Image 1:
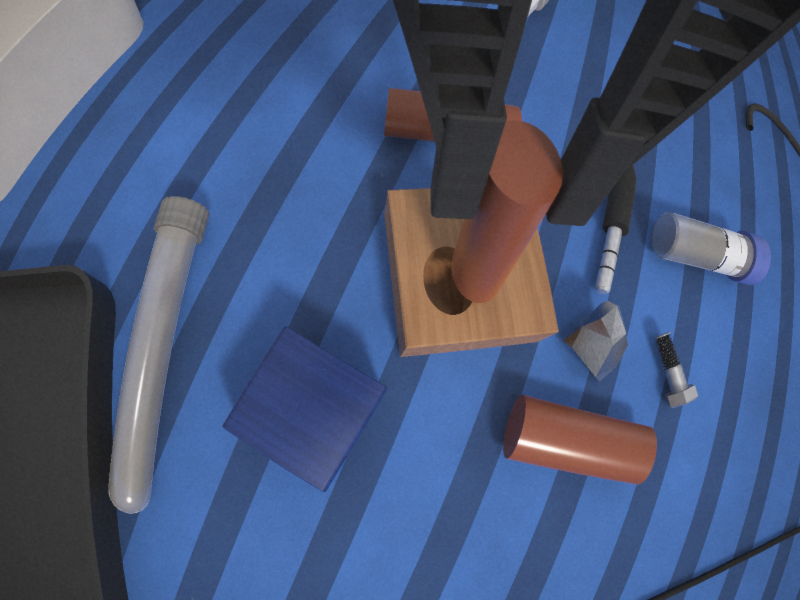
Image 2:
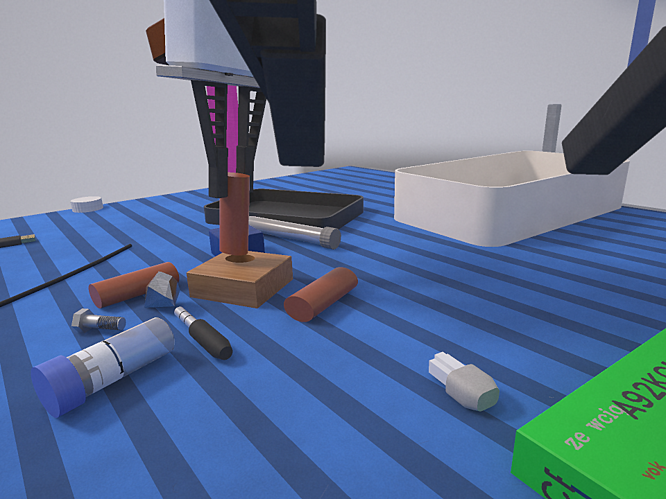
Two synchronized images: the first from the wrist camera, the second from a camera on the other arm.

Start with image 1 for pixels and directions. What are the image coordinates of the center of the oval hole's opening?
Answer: (449, 279)
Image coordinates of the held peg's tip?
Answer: (478, 268)
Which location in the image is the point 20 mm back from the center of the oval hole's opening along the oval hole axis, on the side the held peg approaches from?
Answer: (463, 258)
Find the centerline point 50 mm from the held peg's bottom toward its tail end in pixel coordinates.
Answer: (518, 174)
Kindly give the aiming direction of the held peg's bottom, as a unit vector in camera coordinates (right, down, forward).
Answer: [-0.02, 0.35, 0.94]
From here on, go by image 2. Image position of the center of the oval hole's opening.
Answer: (240, 258)
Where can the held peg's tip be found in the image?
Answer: (233, 250)
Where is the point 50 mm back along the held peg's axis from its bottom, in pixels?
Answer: (234, 182)
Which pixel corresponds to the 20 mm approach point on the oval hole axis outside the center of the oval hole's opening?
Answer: (237, 232)
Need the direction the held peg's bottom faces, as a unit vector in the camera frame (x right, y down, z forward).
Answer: [-0.08, 0.95, 0.30]
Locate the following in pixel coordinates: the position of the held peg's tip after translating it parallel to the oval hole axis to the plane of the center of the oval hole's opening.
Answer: (234, 261)
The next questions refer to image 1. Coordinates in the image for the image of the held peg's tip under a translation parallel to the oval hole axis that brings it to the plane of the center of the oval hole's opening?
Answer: (471, 277)
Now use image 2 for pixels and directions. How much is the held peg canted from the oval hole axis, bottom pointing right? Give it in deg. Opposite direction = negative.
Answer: -6
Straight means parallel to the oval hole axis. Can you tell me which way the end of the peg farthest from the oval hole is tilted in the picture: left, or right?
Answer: Right
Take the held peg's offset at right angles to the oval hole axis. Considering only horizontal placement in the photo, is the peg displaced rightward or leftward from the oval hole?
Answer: It's displaced leftward.
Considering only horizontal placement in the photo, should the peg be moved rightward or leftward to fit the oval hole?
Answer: It should be moved rightward.
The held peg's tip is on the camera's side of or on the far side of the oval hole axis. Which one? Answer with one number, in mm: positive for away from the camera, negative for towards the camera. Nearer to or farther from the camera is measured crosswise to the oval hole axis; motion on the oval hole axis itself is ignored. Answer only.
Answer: -6.2
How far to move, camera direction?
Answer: 6.2 mm away from the camera.
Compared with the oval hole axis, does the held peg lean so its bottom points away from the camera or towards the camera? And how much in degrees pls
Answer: 0 degrees
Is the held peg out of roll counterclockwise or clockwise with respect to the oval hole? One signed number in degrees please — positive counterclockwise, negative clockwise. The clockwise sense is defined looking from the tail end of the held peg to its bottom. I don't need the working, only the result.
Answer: -8
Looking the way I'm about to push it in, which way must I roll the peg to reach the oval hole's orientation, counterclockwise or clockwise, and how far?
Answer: Counterclockwise, 8°.
